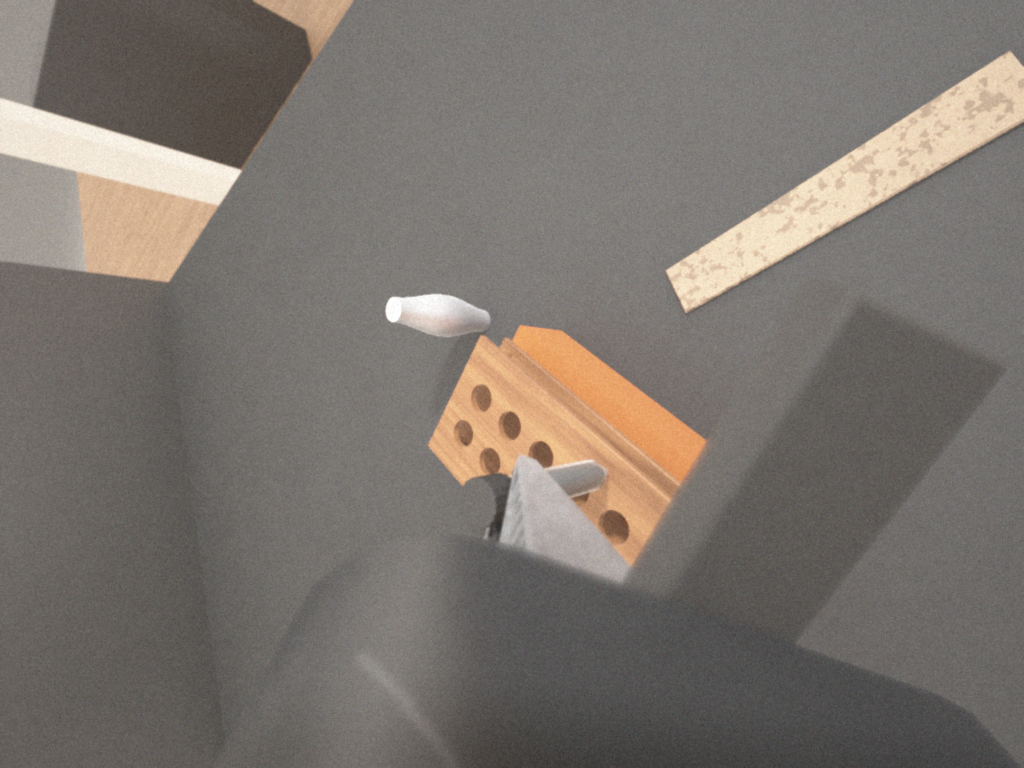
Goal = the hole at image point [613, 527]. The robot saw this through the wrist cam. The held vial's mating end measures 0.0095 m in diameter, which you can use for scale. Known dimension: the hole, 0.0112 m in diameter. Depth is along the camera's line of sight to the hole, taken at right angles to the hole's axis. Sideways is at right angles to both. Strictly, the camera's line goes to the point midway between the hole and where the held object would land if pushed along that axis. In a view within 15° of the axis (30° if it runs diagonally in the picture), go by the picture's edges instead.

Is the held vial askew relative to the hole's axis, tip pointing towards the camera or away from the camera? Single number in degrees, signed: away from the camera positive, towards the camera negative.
1
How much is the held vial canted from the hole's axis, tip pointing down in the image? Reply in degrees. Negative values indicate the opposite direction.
1
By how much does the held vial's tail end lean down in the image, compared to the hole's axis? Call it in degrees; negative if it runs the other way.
-1
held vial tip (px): (604, 472)
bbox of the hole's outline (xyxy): [598, 510, 629, 545]
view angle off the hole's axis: 33°
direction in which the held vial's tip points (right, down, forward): [0.64, 0.01, 0.77]
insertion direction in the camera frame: [0.64, -0.01, 0.77]
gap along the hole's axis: 1 mm
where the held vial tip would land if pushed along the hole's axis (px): (607, 471)
